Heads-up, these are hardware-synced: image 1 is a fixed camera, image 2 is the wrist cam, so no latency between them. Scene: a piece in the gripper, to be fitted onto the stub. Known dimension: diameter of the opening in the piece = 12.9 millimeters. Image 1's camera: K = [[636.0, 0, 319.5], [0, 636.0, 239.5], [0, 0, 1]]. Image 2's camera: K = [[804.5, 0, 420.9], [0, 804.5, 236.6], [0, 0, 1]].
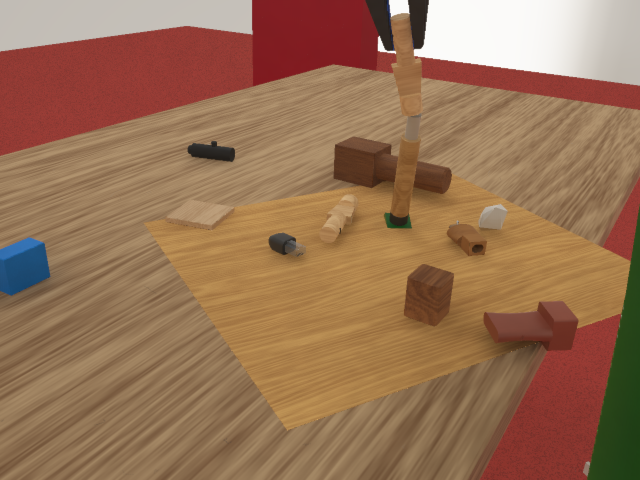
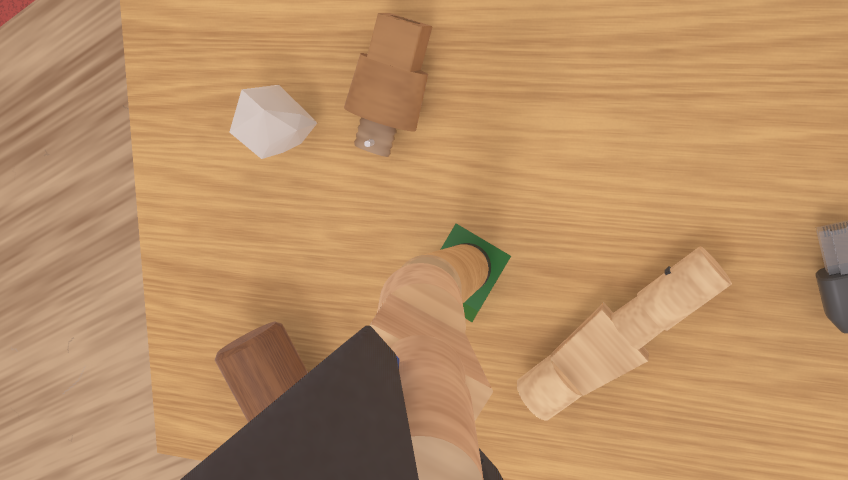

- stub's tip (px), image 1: [414, 114]
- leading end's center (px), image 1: [412, 111]
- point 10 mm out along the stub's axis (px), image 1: [416, 103]
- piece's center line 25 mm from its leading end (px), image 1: [408, 84]
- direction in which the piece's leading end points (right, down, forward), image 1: [0.20, 0.79, 0.58]
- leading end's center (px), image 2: [420, 302]
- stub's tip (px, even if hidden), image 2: [411, 297]
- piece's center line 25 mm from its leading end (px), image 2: [420, 340]
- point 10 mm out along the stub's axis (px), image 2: [403, 302]
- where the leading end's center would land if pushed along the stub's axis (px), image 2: [422, 301]
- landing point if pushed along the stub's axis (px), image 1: [411, 114]

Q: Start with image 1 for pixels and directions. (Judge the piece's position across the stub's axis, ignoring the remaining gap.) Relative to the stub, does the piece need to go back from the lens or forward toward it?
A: Back from the lens, 1.3 mm.

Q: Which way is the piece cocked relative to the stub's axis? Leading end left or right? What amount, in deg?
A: 14 degrees right

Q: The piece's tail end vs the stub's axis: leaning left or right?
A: left

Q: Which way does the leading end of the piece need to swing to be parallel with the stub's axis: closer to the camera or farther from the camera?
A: farther

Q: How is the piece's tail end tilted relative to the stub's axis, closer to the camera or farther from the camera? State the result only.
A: farther

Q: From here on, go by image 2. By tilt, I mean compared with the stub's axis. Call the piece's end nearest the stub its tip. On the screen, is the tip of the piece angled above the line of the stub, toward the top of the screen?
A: Yes
